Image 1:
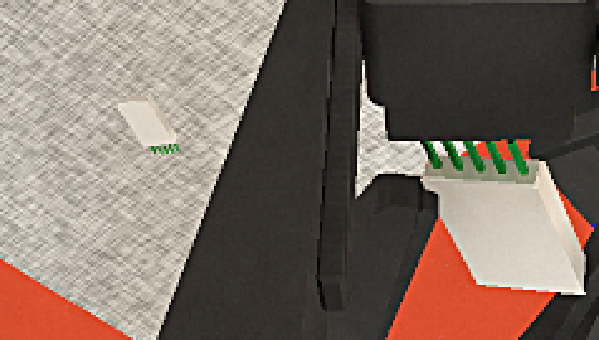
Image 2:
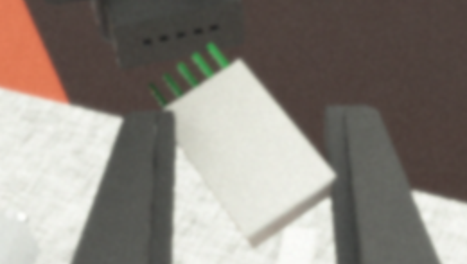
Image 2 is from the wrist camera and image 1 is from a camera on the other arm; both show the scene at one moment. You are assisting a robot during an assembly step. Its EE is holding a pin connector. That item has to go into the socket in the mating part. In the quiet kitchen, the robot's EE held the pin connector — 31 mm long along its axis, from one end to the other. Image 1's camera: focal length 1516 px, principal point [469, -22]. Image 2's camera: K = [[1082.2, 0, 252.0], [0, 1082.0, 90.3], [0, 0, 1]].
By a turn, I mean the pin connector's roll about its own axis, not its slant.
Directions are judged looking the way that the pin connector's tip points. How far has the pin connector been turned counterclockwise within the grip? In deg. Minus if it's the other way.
14.8
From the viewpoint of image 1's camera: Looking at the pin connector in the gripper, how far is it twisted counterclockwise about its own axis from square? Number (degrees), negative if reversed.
-14.8
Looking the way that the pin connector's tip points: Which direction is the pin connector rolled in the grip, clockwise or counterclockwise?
counterclockwise
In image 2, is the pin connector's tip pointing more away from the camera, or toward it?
away
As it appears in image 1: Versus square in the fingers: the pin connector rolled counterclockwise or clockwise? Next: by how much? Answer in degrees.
clockwise, 14.8°
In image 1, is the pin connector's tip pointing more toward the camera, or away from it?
toward
